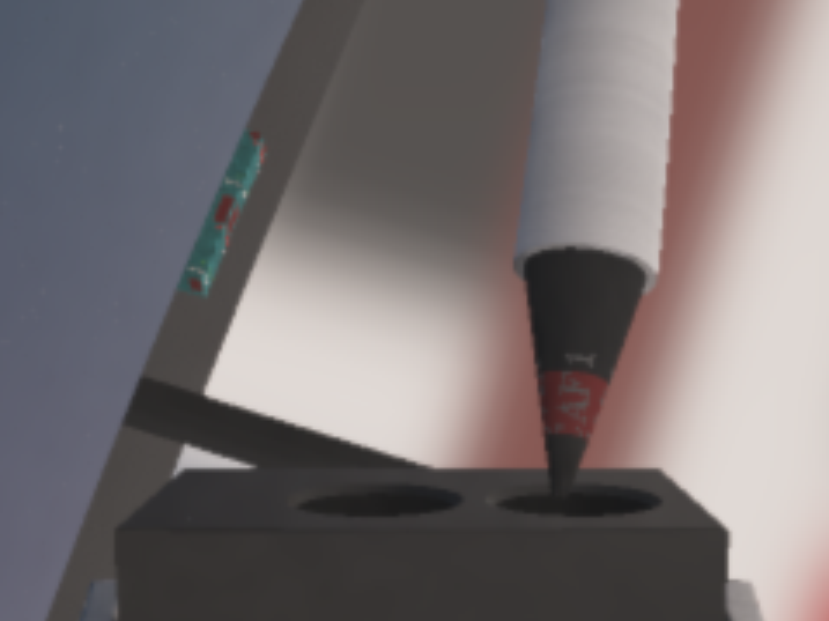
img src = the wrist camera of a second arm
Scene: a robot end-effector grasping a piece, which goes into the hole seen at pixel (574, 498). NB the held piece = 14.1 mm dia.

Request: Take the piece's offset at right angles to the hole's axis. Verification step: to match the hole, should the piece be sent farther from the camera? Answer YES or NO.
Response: YES
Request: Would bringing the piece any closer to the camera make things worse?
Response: Yes
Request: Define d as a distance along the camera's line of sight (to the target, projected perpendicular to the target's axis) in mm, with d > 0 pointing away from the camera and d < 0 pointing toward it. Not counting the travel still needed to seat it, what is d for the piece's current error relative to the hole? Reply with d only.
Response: -12
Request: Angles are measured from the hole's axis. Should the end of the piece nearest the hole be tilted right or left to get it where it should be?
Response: right
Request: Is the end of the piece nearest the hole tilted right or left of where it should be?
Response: left
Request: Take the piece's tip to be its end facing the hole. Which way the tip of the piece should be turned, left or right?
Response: It should be turned to the right.
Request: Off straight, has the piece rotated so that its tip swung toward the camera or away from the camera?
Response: Toward the camera
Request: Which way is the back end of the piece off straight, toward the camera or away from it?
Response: Away from the camera, by 24°.
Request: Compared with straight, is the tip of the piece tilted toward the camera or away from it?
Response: The tip is tilted 24° toward the camera.
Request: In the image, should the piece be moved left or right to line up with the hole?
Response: Right
